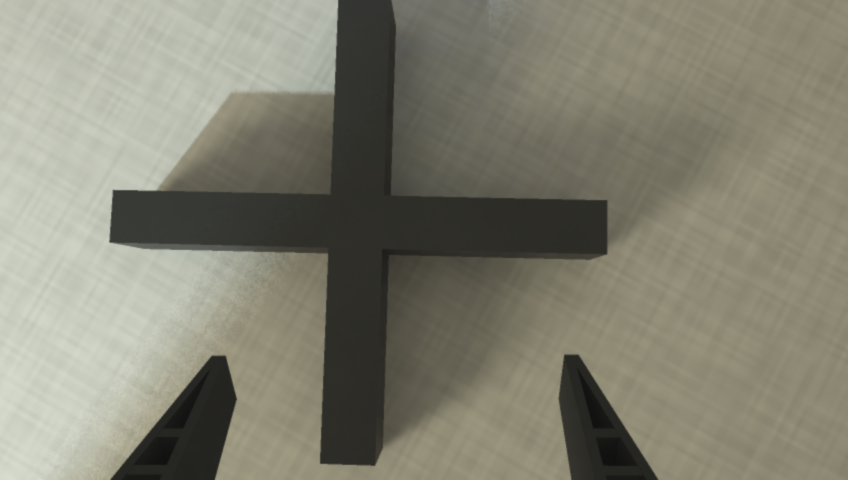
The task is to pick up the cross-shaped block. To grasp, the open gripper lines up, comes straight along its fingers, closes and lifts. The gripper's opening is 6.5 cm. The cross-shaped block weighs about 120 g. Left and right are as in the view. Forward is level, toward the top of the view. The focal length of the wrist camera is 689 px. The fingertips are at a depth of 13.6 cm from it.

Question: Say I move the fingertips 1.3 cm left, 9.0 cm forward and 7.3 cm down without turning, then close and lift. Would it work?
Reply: No
